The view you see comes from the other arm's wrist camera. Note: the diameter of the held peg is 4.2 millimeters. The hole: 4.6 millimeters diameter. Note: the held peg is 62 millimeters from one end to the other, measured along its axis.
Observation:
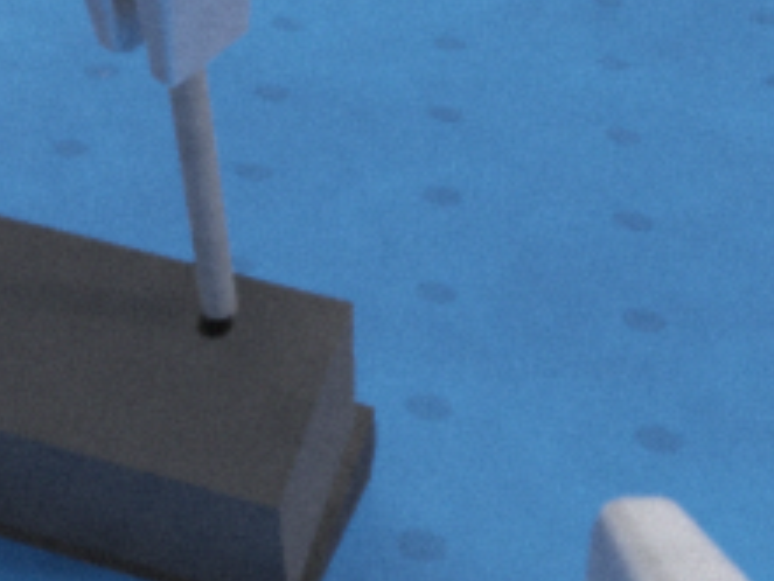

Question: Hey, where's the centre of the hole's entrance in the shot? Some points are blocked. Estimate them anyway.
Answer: (214, 322)
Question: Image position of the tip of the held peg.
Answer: (219, 305)
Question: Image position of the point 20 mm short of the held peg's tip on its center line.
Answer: (203, 193)
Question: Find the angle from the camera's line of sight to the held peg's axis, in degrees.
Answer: 40
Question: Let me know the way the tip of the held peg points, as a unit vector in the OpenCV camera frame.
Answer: [0.14, 0.63, 0.76]
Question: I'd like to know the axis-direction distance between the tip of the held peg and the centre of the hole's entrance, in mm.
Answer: 2.5
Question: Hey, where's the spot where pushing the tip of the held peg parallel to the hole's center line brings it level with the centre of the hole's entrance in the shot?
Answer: (220, 316)
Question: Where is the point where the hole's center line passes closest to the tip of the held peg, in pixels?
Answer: (212, 311)
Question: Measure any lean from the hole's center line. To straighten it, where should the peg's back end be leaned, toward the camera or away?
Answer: It should be leaned toward the camera.
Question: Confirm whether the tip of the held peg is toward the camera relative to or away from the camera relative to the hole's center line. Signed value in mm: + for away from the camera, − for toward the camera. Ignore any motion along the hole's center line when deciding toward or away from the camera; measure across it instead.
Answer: +0.7
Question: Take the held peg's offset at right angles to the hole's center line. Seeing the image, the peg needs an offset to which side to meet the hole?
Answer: The left
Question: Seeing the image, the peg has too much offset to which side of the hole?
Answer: The right
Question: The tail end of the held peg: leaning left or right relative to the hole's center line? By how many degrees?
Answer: 0°
